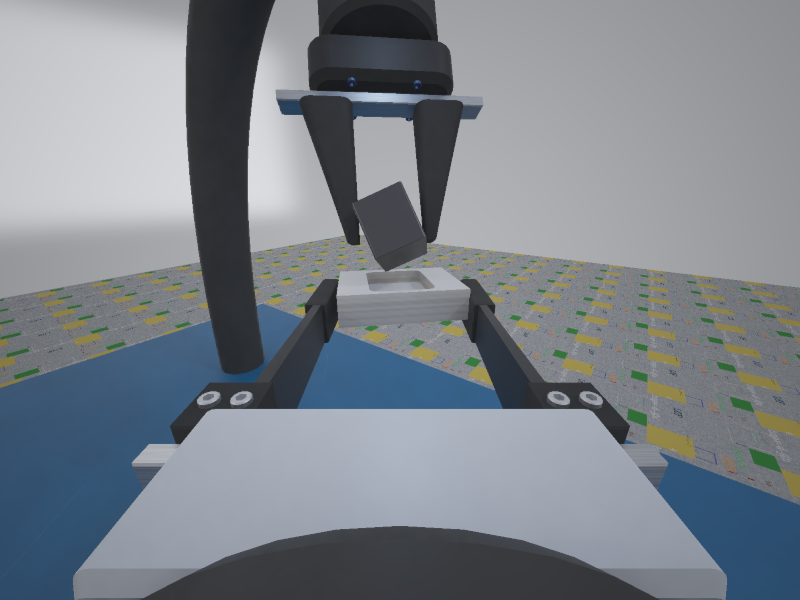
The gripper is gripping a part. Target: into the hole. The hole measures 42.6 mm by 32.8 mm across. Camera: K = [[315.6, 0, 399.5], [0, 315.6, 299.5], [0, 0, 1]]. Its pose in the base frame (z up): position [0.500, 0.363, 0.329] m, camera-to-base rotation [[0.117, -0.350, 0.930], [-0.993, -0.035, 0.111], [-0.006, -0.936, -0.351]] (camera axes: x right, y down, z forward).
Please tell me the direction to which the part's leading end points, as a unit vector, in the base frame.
[-0.37, -0.44, -0.82]
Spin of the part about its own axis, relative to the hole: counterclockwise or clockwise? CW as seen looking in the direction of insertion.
Clockwise
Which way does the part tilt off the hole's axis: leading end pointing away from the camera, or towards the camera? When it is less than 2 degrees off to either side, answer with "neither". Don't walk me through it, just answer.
Towards
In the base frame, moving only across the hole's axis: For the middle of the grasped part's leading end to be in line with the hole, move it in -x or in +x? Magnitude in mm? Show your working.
Move right ≈ -3.4 mm, along [0.12, -0.99, 0.00]
Move away from the camera ≈ 1.3 mm, along [0.99, 0.12, -0.05]
x: -3.4 × 0.12 + 1.3 × 0.99 = 0.9 mm
So: 0.9 mm +x
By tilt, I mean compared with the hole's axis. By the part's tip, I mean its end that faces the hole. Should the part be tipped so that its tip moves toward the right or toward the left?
Its tip should move toward the left.
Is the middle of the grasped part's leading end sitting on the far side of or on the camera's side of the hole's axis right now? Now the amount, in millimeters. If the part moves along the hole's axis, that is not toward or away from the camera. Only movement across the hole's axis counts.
Can't tell exactly from this view: somewhere between 3.0 mm to the camera's side and 7.0 mm to the far side. A closer look or another angle would help.
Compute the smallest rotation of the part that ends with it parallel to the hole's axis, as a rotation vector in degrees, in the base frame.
[26, -20, -1]
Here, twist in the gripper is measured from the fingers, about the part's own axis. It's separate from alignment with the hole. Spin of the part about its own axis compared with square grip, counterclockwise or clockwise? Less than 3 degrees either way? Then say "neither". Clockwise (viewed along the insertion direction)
Clockwise
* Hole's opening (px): (397, 279)
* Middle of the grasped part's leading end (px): (403, 256)
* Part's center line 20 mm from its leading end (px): (389, 222)
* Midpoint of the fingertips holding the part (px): (392, 242)
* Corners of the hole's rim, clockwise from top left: (365, 272), (419, 270), (436, 288), (369, 291)
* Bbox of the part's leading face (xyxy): [374, 236, 427, 272]
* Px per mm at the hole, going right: 1.8
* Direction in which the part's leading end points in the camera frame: [0.40, 0.91, -0.11]
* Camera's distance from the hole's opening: 17.3 cm
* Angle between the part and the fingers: 19 degrees
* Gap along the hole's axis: 13.1 mm
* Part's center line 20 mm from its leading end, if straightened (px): (403, 217)
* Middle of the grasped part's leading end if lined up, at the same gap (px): (397, 255)
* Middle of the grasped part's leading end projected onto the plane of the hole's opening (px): (404, 280)
